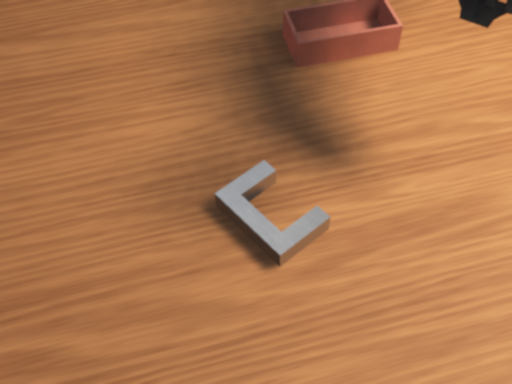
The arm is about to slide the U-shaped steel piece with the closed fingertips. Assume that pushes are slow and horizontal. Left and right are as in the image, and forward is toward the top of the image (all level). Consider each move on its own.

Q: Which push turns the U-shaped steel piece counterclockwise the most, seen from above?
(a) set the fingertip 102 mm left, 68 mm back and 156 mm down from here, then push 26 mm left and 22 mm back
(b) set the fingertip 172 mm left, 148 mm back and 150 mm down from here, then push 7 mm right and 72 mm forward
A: (b)
